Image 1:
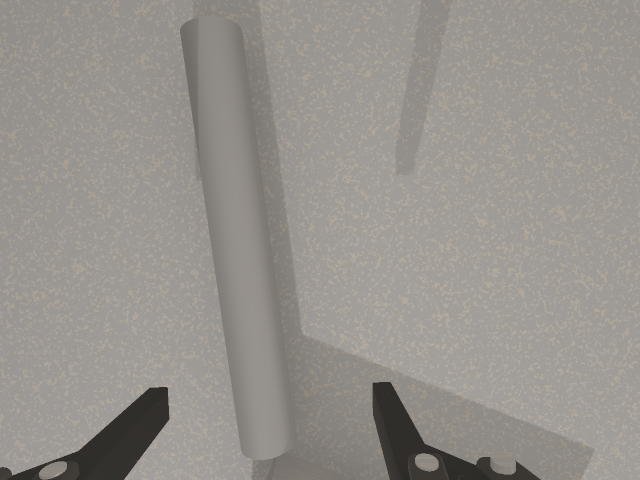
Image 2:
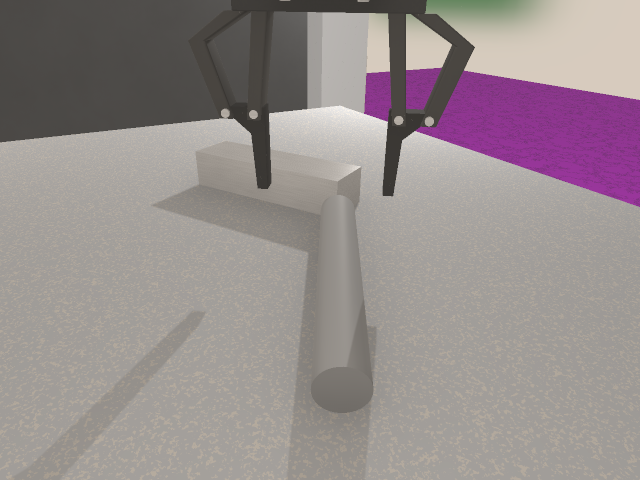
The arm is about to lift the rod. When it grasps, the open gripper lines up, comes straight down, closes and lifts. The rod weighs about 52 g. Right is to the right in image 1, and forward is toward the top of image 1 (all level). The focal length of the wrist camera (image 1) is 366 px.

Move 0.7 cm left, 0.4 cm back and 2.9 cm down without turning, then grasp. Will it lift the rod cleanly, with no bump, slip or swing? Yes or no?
Yes

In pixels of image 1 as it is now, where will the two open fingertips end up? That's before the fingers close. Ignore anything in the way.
[182, 377] and [345, 373]

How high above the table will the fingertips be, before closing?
0.8 cm

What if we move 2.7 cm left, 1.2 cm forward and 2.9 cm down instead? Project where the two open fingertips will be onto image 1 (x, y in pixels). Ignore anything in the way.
[128, 335] and [292, 332]
